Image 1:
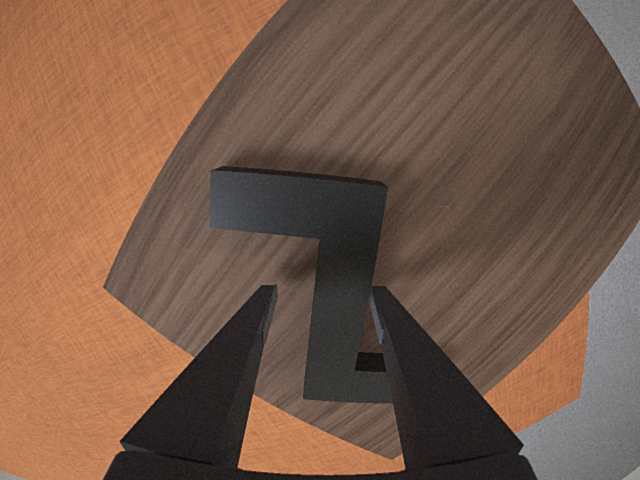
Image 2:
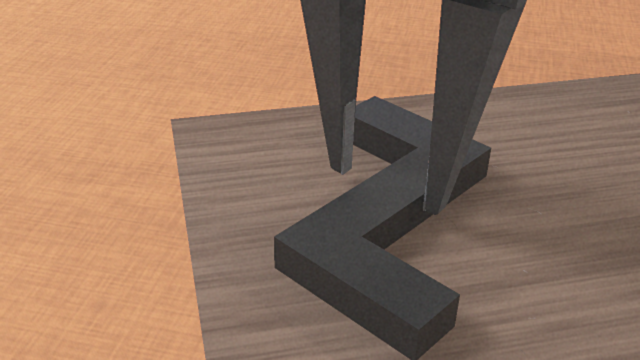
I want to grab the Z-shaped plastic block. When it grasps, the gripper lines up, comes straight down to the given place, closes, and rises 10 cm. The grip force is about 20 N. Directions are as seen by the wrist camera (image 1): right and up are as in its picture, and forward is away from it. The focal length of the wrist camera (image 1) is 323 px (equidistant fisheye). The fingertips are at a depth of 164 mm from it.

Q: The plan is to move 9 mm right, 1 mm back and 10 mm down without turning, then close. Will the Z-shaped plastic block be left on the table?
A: No

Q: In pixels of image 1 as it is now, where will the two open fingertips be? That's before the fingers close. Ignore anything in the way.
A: (295, 310) and (385, 310)
